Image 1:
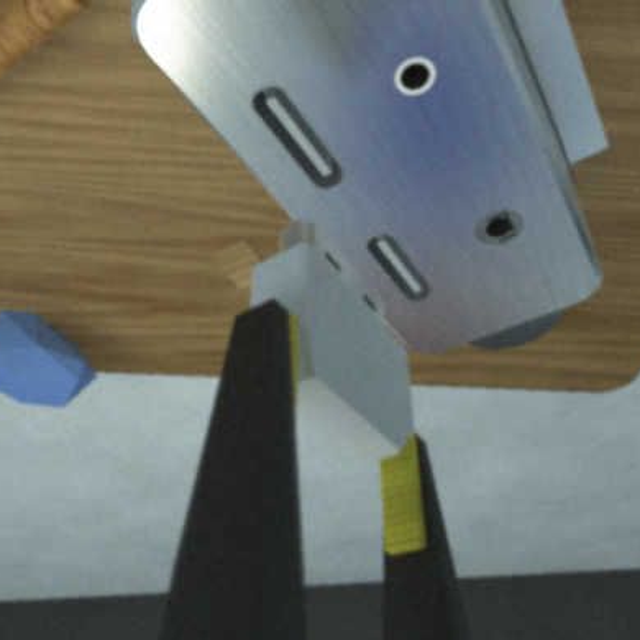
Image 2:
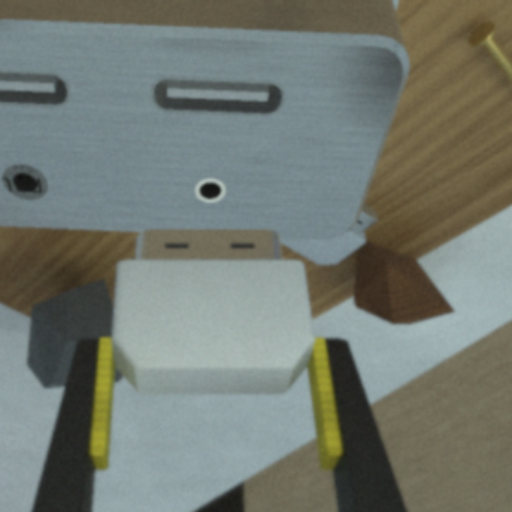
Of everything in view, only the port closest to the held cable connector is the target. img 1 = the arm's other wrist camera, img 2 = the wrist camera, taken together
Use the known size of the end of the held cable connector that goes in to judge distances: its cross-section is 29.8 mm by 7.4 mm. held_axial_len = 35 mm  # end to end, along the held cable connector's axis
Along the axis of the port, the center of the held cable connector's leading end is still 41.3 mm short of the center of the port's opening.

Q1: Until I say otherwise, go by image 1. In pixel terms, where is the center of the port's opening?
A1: (300, 141)
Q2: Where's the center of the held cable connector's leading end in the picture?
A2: (334, 271)
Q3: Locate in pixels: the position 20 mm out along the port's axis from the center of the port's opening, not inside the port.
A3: (302, 203)
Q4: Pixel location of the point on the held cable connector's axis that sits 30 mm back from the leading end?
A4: (338, 402)
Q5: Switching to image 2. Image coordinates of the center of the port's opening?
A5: (217, 96)
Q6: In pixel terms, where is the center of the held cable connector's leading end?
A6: (208, 241)
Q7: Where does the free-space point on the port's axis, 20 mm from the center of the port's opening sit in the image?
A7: (216, 151)
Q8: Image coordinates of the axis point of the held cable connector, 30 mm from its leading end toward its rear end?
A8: (212, 360)
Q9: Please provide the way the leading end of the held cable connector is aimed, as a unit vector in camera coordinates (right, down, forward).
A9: [0.00, -0.84, 0.55]
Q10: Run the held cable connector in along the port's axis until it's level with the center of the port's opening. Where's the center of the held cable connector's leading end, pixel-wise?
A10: (210, 119)
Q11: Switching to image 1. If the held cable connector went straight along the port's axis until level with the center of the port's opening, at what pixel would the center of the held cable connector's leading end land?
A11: (326, 132)
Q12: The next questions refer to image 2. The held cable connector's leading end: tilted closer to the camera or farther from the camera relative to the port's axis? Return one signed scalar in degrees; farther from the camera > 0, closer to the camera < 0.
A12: 0.0
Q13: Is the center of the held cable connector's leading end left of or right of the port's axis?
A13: left
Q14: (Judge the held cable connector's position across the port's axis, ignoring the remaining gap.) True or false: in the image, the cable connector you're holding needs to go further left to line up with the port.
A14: False
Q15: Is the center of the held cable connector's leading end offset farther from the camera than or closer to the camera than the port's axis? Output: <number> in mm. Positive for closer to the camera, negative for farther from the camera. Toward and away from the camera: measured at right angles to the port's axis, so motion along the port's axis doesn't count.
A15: -6.0
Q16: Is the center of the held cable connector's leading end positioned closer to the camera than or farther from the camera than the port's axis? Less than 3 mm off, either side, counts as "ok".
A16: farther
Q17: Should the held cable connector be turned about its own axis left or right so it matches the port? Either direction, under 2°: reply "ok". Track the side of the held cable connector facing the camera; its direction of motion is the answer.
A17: ok
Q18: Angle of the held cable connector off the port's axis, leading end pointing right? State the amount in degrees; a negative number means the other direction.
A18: -2.3
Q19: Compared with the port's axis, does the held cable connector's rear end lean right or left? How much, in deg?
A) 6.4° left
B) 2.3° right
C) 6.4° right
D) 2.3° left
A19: B
